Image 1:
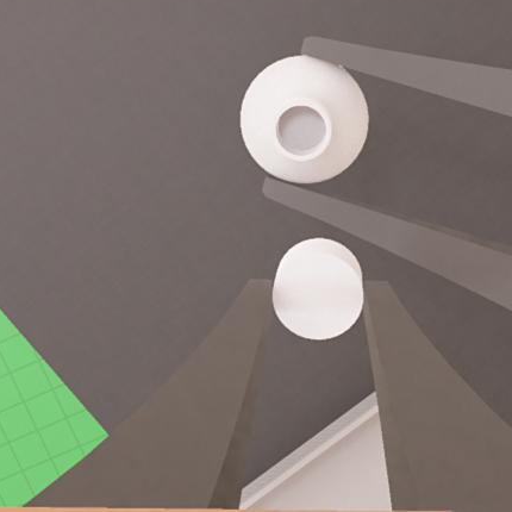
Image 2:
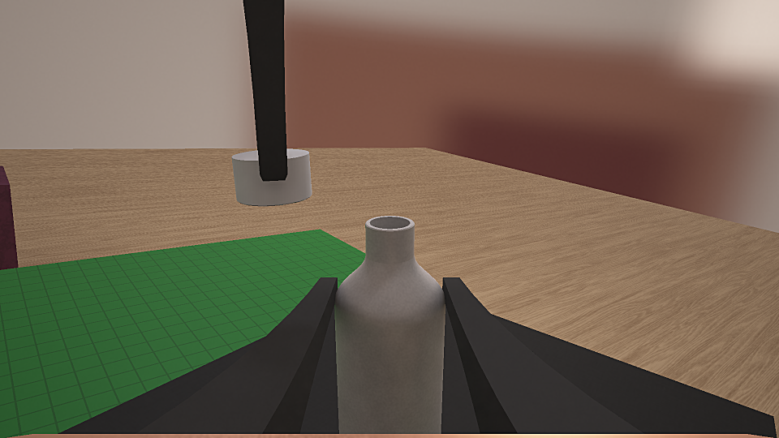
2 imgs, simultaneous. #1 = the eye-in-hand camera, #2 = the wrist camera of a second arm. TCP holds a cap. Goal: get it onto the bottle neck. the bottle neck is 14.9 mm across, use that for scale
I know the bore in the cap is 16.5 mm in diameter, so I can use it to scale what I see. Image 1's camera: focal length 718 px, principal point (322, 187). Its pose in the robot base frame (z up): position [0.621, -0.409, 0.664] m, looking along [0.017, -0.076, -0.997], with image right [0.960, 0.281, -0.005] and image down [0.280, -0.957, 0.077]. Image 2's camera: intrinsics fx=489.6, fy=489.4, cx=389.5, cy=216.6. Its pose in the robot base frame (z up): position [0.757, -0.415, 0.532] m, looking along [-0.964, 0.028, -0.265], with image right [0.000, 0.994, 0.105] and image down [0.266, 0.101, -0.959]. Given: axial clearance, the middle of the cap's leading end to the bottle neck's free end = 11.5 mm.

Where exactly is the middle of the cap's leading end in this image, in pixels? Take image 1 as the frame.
(319, 279)
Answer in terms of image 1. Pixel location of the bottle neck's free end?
(301, 130)
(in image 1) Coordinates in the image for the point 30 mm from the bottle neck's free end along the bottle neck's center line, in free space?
(295, 146)
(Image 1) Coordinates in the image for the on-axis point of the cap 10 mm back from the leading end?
(318, 294)
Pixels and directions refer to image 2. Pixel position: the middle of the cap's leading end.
(274, 197)
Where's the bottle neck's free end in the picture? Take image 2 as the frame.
(390, 222)
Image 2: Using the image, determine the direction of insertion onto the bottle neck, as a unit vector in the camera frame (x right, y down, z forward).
[0.00, 0.96, 0.29]
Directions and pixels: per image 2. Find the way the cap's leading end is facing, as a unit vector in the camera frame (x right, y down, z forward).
[0.02, 0.96, 0.28]
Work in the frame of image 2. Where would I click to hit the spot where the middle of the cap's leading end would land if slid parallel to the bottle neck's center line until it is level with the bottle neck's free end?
(277, 237)
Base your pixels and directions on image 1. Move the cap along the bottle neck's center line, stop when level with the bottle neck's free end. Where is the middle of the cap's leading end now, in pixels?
(320, 264)
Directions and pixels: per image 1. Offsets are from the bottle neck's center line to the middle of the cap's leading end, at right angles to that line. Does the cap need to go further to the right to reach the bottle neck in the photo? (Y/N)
N
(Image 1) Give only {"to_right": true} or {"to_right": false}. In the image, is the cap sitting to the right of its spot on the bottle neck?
{"to_right": true}
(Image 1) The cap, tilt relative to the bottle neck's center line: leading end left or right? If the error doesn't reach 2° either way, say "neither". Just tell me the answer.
neither
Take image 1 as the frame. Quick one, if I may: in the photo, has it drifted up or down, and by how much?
Down, 33 mm
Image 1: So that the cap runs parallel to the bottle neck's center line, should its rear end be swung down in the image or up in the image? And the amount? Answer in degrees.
up, 1°
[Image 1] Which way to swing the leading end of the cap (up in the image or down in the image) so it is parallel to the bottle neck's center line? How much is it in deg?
down, 1°
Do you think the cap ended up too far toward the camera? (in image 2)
Yes
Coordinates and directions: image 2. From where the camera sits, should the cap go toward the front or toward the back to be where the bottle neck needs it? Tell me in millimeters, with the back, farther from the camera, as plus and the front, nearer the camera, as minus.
+10 mm
